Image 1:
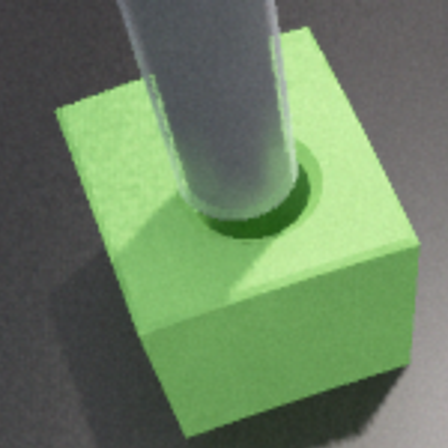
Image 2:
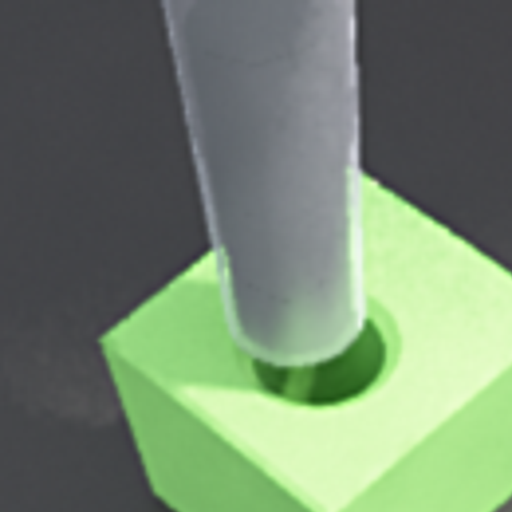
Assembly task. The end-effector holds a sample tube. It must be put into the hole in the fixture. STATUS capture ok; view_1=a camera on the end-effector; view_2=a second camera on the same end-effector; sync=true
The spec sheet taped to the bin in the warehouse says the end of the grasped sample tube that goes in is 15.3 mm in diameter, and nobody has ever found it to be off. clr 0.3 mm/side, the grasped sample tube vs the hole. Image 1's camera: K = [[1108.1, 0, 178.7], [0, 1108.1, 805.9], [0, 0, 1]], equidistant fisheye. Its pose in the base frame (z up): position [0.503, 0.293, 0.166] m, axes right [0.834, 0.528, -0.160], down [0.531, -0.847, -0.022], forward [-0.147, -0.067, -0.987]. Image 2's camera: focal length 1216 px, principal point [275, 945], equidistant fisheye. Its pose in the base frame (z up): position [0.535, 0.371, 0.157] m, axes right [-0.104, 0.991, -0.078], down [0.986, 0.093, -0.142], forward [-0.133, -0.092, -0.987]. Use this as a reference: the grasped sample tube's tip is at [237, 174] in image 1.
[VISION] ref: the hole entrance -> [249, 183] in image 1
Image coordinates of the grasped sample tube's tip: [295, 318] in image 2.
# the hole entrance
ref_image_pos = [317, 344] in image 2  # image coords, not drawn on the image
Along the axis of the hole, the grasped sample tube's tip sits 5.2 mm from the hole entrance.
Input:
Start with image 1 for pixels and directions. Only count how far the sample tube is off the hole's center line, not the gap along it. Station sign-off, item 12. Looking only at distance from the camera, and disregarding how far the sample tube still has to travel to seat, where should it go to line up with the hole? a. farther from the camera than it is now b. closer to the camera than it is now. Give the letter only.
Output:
a
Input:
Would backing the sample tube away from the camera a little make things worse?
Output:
No
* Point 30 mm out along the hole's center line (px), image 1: [219, 41]
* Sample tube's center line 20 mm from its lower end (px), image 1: [216, 81]
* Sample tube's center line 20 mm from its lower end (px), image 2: [282, 200]
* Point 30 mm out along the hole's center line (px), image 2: [302, 167]
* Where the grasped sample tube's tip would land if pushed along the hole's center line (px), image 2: [298, 344]
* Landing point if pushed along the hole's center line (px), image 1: [241, 196]
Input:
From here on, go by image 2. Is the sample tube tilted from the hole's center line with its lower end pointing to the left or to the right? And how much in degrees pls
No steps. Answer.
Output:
0°
